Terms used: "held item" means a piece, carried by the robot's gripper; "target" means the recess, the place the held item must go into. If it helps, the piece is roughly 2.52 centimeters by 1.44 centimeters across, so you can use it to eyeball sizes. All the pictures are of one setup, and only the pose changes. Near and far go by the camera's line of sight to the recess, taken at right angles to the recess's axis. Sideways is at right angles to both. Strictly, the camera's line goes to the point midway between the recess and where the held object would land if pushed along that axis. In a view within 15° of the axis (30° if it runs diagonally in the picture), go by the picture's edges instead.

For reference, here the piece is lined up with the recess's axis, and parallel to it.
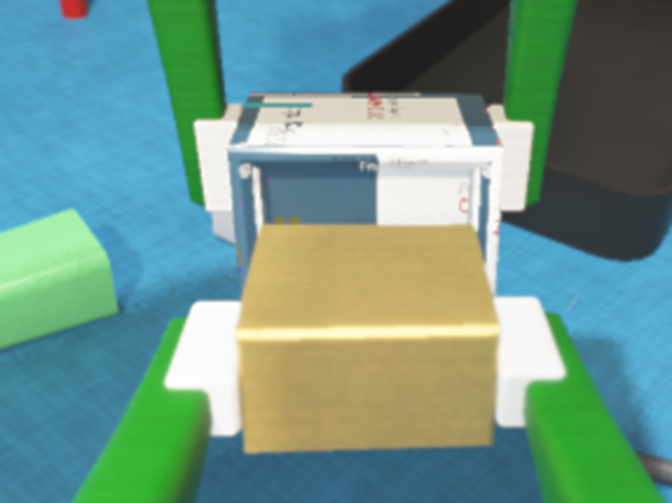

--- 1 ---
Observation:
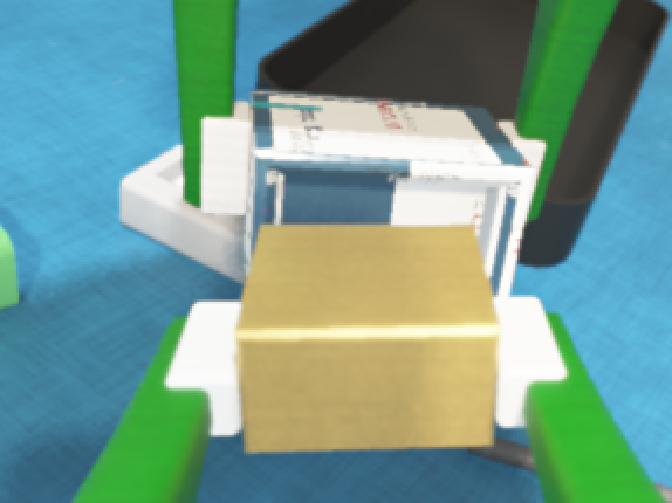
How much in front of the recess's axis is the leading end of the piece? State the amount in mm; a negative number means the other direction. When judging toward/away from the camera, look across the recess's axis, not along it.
1.4
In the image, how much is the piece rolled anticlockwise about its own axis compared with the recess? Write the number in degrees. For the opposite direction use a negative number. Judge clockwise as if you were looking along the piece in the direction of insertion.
6.5
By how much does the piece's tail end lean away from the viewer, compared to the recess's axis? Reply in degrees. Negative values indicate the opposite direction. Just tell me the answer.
-3.4
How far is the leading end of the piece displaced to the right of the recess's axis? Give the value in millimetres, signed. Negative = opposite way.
-3.5
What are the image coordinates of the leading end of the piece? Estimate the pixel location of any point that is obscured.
[369, 275]

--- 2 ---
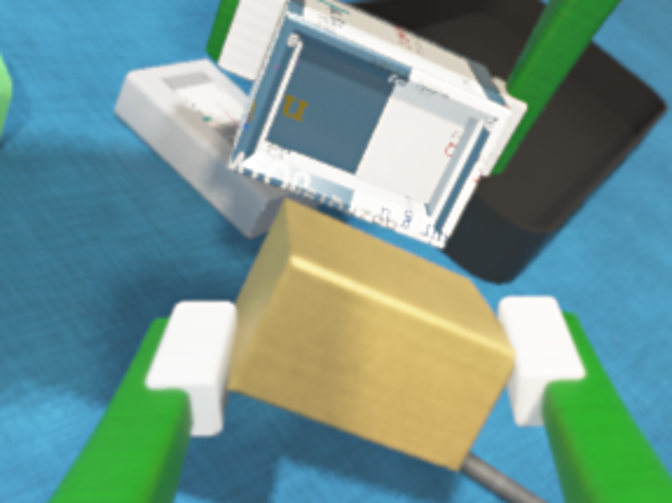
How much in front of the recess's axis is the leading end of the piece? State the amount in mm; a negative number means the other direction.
-8.6
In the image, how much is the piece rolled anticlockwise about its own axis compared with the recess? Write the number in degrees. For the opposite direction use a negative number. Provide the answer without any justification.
-3.8
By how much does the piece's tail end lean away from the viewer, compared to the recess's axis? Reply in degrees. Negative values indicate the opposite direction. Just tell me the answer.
-10.2
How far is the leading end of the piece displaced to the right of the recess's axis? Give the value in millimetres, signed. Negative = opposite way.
-4.1
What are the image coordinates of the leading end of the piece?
[355, 290]

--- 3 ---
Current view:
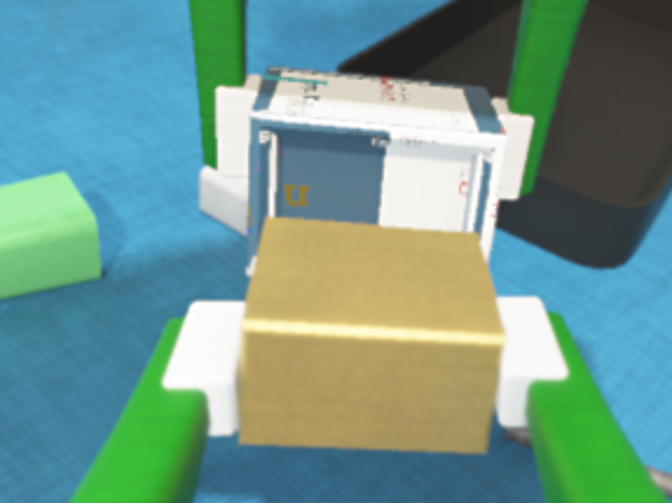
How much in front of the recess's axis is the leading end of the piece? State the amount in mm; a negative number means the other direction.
-0.4
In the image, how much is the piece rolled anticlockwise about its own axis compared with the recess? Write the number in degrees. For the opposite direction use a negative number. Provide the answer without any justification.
0.0
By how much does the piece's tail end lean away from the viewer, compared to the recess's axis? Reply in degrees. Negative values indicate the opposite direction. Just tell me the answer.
0.0
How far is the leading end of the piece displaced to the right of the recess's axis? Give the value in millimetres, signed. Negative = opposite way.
-0.8
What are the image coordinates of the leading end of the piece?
[369, 275]

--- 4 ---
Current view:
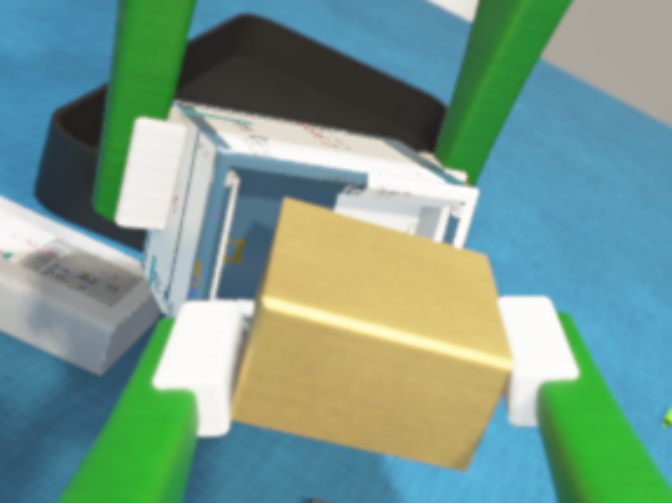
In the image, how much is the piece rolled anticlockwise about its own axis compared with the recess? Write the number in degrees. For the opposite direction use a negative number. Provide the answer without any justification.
-1.7
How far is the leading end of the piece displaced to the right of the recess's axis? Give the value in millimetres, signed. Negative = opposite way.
1.9
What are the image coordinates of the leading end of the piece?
[370, 275]

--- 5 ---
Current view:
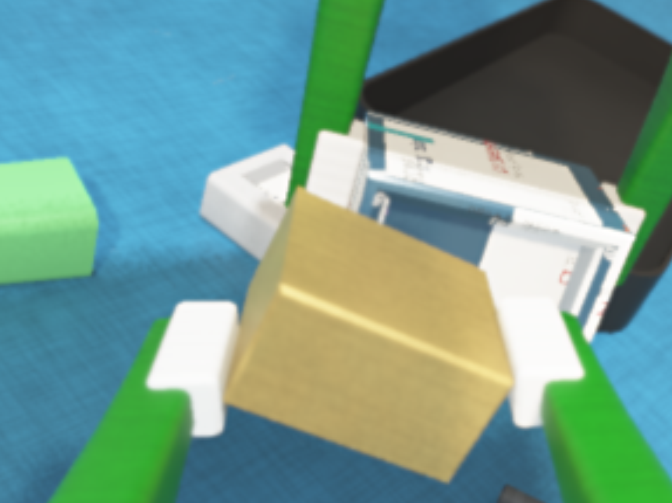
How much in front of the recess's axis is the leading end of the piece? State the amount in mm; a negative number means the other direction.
6.5
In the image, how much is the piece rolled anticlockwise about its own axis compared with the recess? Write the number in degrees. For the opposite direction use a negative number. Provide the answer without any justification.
-12.2
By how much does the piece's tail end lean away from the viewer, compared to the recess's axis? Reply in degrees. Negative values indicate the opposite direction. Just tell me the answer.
0.0
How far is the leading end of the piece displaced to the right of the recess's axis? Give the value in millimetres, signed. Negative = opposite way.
-13.4
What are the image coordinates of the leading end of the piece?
[369, 276]

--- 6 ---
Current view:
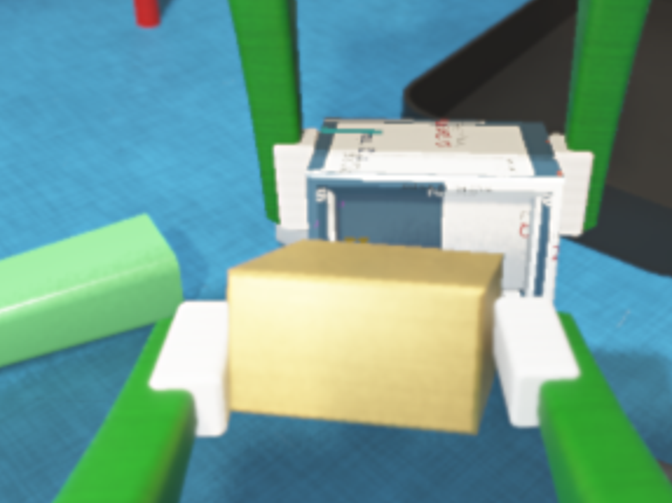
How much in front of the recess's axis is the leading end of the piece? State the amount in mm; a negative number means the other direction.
1.9
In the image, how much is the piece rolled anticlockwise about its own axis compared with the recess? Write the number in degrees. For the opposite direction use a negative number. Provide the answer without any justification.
0.0
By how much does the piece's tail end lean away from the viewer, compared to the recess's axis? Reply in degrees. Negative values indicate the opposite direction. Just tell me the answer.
-17.6
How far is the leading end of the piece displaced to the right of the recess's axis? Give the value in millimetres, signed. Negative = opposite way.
-4.3
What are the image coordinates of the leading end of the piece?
[400, 302]

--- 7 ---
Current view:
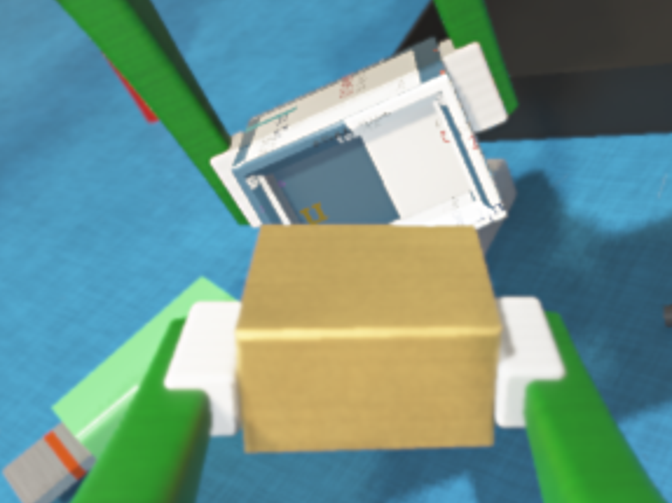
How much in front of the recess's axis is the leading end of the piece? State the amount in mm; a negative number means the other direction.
1.4
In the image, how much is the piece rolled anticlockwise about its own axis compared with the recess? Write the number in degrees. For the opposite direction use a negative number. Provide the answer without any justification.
-24.6
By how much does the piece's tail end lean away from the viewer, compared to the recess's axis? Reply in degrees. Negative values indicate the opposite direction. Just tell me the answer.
0.2
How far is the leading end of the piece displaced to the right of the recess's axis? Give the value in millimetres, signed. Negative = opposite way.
-0.6
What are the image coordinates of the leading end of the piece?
[369, 275]
